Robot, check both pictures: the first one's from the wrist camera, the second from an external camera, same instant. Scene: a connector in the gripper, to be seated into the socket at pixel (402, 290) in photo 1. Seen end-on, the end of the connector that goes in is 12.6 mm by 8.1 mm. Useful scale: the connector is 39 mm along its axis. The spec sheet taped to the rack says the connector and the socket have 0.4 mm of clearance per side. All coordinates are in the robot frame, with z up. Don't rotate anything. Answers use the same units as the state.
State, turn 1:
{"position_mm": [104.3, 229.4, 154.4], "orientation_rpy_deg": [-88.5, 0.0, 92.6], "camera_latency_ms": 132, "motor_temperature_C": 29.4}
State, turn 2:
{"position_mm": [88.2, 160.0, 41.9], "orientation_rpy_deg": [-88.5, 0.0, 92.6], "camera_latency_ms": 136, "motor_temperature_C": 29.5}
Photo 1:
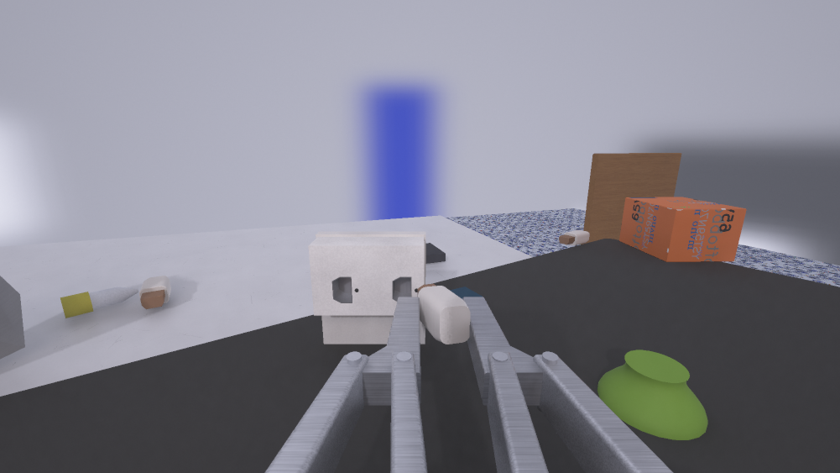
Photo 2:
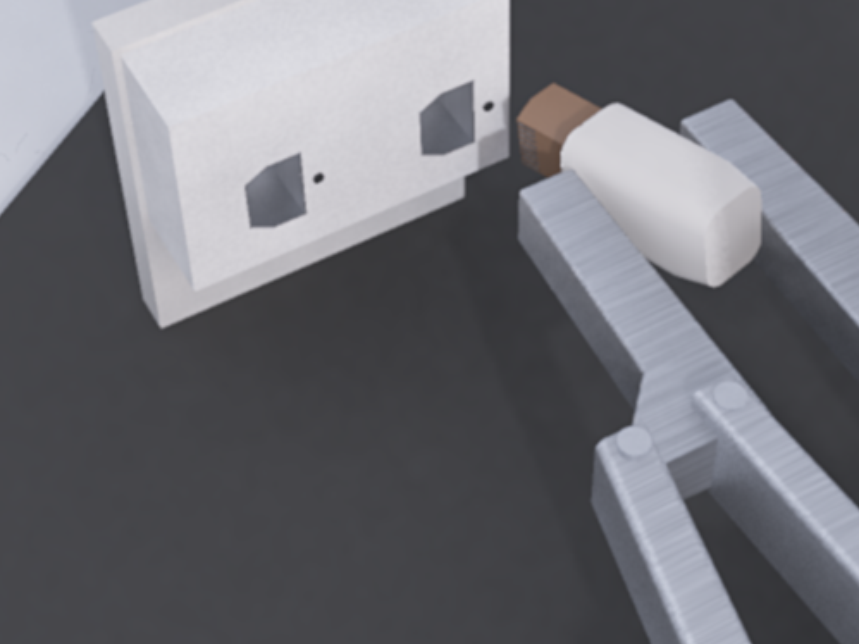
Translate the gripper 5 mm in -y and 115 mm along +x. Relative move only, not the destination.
[115.0, -5.0, 0.0]
